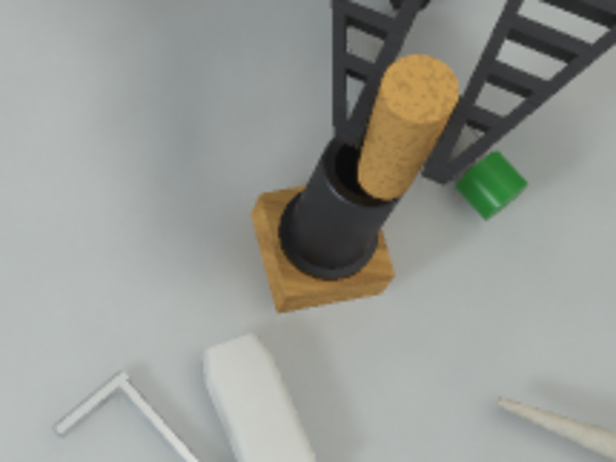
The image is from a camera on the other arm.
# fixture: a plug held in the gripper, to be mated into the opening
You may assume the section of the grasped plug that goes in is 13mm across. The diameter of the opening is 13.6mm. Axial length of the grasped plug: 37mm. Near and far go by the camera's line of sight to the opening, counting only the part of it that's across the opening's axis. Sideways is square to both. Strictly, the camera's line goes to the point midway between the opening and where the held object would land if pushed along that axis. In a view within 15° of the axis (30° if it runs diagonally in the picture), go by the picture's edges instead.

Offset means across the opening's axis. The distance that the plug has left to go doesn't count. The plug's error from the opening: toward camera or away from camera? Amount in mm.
Toward camera, 1.9 mm.

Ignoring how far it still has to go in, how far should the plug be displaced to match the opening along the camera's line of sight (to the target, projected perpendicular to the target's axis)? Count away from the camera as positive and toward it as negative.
+1.9 mm

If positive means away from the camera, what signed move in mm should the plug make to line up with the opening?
+1.9 mm

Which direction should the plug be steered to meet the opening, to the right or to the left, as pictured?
It should be steered to the left.

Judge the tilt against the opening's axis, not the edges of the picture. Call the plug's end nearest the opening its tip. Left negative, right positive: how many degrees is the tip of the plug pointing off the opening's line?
4°

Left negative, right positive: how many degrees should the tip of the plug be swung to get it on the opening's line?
-4°
